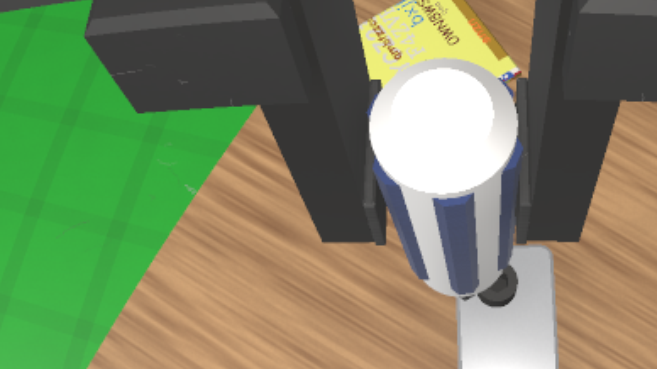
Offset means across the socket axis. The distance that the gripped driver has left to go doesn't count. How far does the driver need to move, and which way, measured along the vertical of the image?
4 mm toward the top
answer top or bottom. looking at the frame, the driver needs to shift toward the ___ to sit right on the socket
top
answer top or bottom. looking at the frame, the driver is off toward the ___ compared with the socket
bottom
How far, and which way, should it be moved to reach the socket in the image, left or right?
8 mm right
